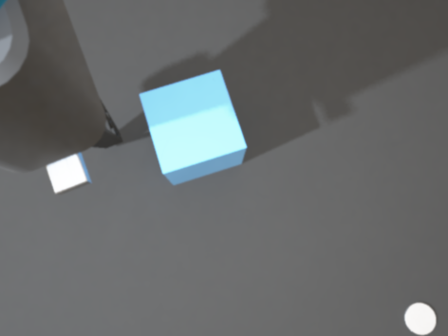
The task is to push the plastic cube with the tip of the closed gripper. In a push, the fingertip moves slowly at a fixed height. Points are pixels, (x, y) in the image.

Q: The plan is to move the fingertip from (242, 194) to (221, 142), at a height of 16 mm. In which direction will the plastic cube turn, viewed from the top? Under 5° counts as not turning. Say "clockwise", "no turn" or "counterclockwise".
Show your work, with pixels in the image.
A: In the image, it goes mostly up.
The center of mass is at (194, 132).
The push's line passes right of the center of mass.
Pushing up, right of the center of mass, turns it counterclockwise.
Answer: counterclockwise
